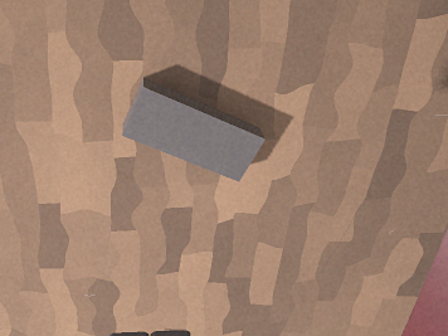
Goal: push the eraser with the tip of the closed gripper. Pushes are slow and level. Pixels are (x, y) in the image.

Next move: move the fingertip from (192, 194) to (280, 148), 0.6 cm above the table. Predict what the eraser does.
It slides, and turns counterclockwise by about 35° (seen from above).

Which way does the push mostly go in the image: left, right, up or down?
right
